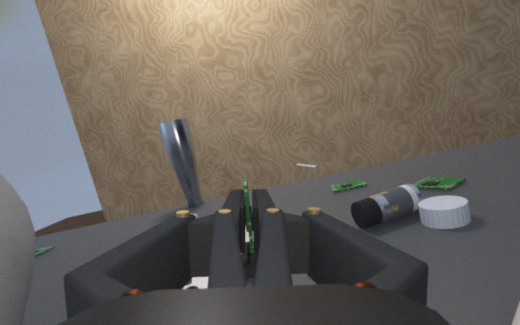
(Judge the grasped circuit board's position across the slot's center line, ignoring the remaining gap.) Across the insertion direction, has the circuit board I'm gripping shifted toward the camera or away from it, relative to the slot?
It has shifted toward the camera.
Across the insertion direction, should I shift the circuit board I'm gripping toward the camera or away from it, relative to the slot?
I should shift it away from the camera.
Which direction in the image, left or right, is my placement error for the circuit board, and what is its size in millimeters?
Right, 1.8 mm
